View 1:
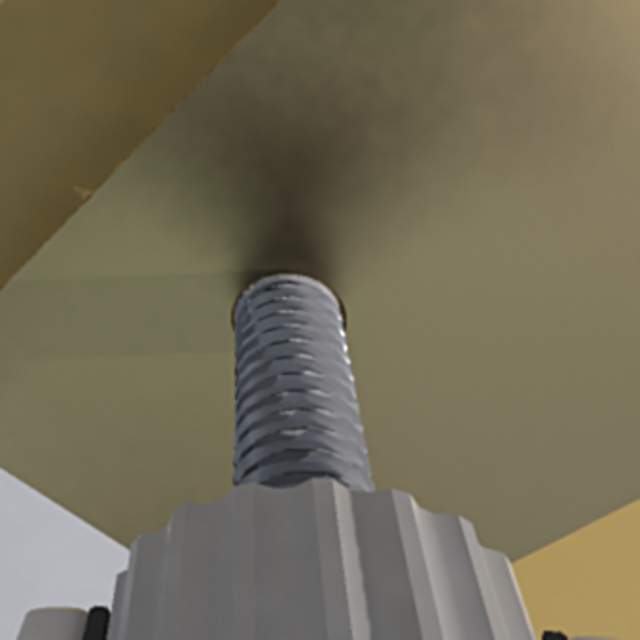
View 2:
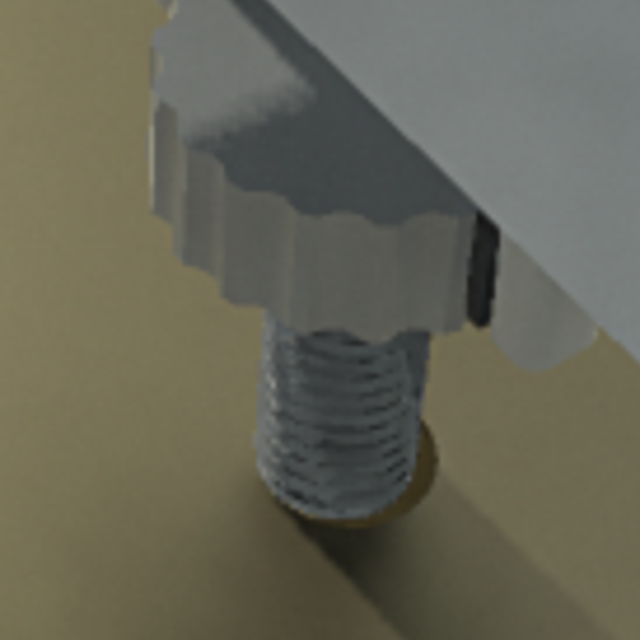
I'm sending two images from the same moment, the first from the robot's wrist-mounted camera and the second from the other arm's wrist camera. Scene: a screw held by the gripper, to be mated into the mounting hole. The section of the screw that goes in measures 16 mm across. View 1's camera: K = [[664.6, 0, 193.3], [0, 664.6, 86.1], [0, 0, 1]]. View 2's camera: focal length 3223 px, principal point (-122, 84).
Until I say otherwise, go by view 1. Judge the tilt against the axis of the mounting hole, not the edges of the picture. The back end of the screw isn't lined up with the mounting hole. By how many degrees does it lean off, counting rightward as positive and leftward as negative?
+2°

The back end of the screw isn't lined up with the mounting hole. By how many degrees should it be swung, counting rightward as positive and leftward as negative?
-2°

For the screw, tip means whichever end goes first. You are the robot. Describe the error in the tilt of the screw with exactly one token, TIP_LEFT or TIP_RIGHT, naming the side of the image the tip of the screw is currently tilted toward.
TIP_LEFT

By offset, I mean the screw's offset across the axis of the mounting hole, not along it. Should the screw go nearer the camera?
No

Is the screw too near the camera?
Yes
